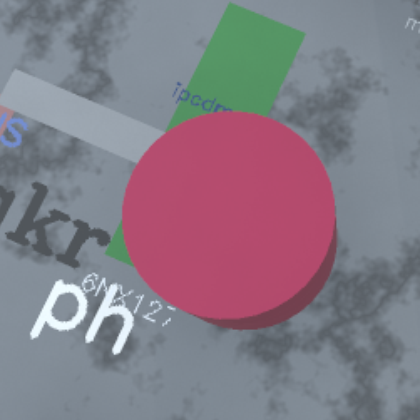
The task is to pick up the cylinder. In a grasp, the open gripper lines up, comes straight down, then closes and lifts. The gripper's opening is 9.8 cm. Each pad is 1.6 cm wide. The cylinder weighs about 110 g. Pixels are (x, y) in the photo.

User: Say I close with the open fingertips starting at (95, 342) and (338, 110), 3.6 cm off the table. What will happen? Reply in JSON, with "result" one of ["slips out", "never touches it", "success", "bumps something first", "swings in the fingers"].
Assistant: {"result": "success"}
